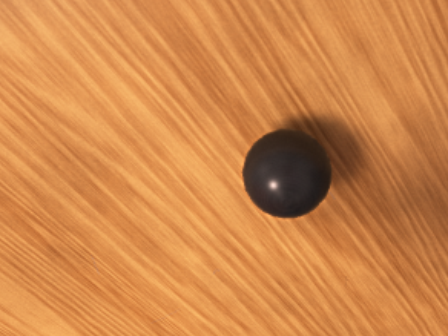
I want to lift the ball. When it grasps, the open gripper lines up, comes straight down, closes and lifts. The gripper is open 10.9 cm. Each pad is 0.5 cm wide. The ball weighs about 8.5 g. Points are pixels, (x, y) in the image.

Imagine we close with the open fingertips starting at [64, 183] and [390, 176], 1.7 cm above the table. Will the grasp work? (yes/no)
yes
